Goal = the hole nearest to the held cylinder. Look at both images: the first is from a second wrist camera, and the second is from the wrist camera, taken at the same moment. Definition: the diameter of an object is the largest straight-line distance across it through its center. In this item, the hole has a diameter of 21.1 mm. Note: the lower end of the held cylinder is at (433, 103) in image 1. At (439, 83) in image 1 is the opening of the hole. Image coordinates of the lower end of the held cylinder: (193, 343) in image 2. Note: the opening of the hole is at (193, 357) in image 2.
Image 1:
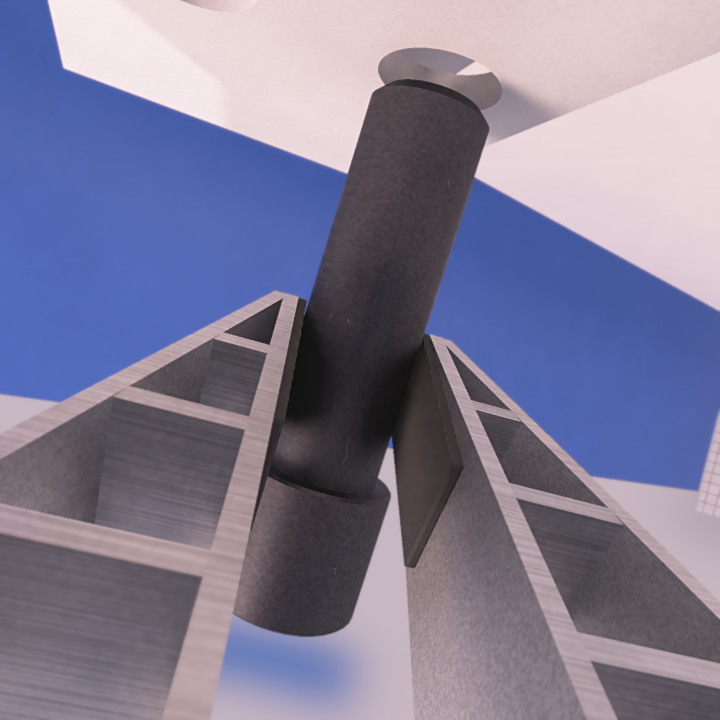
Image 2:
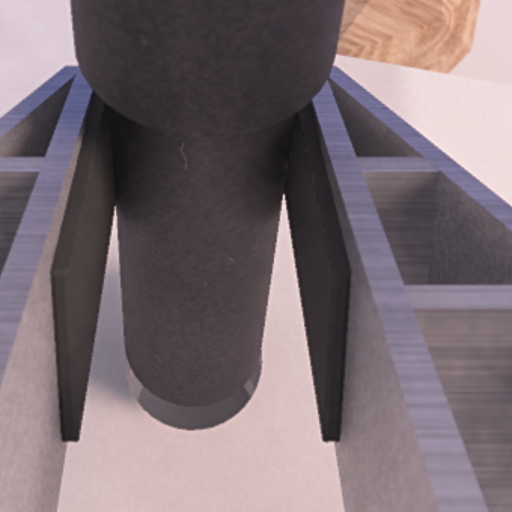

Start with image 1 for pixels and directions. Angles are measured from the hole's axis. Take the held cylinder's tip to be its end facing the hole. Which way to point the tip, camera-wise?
Away from the camera.
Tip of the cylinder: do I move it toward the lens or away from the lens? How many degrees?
Away from the lens, 4°
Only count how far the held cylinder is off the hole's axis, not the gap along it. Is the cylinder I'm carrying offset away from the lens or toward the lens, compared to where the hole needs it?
It's offset away from the lens.
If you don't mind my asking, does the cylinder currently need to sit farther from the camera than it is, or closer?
closer
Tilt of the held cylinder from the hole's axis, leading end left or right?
right
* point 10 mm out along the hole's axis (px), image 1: (424, 141)
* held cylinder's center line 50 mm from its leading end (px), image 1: (345, 385)
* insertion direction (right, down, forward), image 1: [0.24, -0.97, -0.02]
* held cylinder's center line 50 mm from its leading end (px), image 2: (201, 132)
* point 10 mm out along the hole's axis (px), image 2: (191, 329)
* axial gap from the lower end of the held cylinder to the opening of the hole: 3 mm
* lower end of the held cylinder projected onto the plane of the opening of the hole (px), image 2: (193, 352)
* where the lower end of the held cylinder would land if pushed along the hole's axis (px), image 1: (437, 85)
